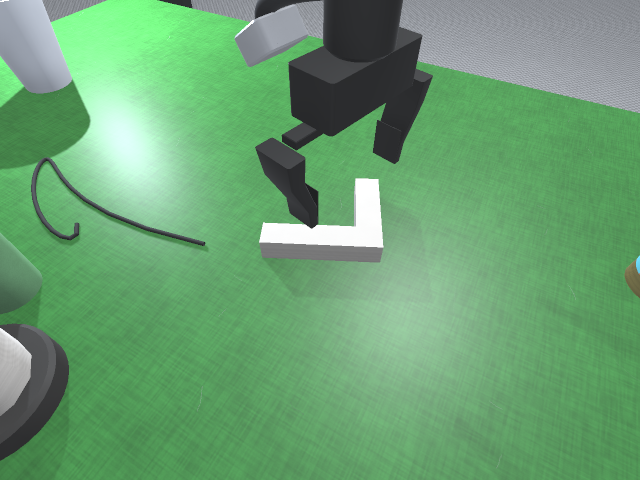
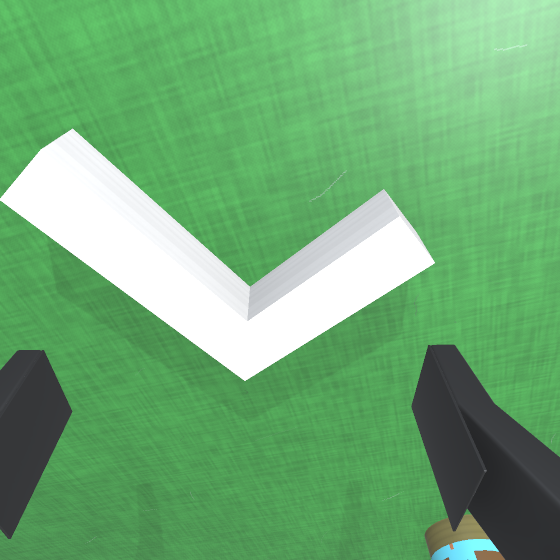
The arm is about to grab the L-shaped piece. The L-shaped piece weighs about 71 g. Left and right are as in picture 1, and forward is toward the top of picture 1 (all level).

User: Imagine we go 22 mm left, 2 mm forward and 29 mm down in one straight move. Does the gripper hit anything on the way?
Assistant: No
